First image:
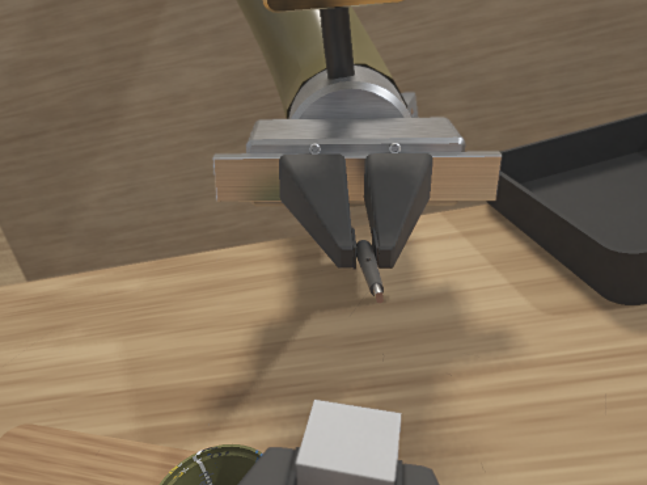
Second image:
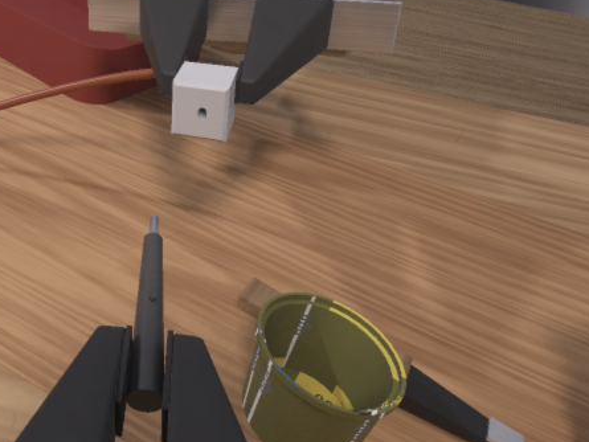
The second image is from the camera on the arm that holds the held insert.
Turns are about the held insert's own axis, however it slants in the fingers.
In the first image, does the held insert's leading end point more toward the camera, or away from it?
Toward
